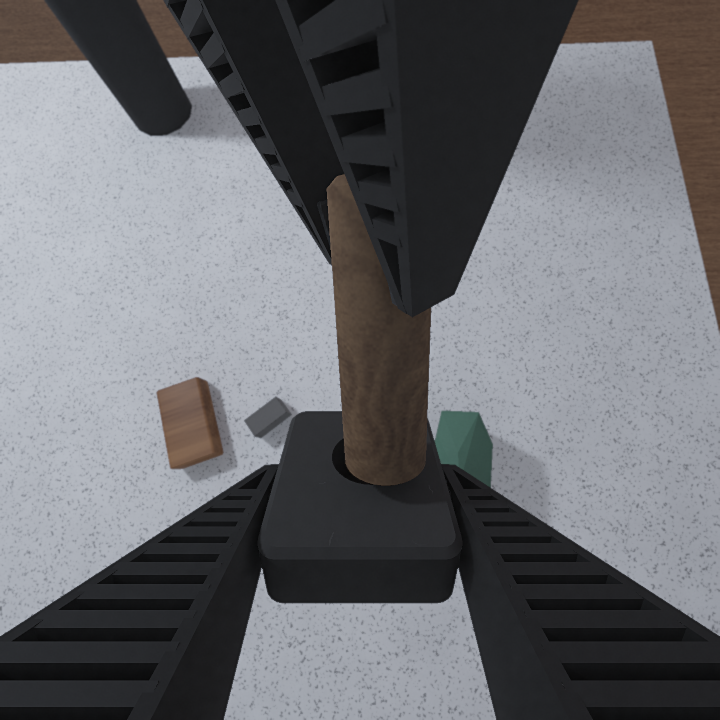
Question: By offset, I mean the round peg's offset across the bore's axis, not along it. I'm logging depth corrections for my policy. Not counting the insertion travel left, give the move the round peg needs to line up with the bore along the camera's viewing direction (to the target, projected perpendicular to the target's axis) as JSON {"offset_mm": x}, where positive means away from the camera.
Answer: {"offset_mm": 7}

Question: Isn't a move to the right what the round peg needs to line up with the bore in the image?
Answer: No

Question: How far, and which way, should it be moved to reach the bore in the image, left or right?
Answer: 4 mm left

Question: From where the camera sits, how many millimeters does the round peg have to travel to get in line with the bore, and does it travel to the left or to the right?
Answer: 4 mm, to the left

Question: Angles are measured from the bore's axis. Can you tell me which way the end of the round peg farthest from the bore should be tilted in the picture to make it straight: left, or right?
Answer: Right

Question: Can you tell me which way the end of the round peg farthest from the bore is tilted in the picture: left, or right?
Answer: Left

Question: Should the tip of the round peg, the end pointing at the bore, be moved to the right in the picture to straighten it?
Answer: No

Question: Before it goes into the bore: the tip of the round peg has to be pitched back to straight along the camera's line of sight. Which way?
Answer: Away from the lens

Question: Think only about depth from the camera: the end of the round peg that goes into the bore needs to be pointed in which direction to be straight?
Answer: Away from the camera
